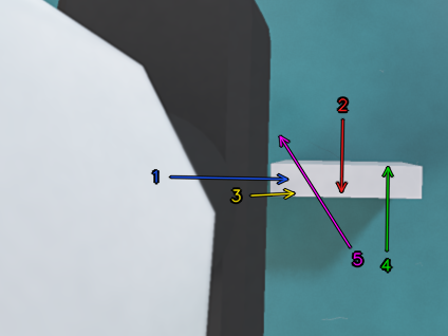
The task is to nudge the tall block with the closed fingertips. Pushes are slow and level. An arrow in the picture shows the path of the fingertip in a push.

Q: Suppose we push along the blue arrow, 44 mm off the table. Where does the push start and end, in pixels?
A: From [170, 177] to [286, 179]

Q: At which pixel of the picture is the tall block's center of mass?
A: [344, 176]

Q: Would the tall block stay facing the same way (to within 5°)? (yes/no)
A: yes
